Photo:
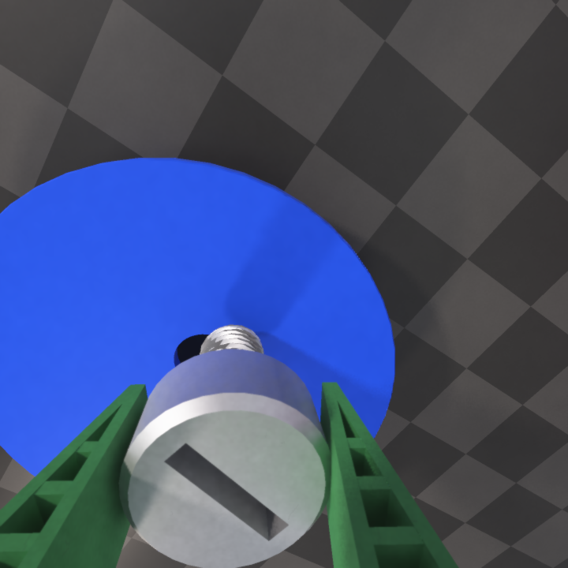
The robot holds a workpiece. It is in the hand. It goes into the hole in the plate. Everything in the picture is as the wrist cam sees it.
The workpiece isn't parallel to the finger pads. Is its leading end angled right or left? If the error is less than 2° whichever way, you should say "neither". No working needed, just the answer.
Left
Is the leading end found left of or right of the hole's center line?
Right
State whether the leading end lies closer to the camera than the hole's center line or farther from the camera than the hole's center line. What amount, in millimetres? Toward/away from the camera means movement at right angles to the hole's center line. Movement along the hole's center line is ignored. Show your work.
Leading end at x=232, y=352, hole at x=205, y=361
Gap along the axis ≈ 6.5 mm
Pushed straight in, it lands at x=234, y=341
Its miss has a component of 25.6 px closer to the camera
Scale that way ≈ 2.53 px/mm
Offset = 25.6 / 2.53 = 10.1 mm
Final answer: Closer, 10.1 mm
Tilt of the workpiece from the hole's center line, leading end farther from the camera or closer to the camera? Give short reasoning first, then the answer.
If it were straight, the workpiece would be seen about 34° from end-on
It's seen about 26° from end-on
Its rear end leans 34 - 26 = 8° closer to the camera, so its leading end points farther from the camera
Final answer: Farther
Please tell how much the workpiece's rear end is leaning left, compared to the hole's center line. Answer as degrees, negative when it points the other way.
-4
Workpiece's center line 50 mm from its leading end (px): x=230, y=471
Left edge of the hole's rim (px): x=174, y=354
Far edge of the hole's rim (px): x=199, y=386
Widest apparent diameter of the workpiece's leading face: 58 px
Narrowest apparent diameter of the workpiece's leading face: 52 px
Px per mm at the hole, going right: 3.0
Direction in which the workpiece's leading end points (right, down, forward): [-0.12, -0.28, 0.95]
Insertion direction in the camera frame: [-0.02, -0.39, 0.92]
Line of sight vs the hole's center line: 36°
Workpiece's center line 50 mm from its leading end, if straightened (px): x=204, y=496
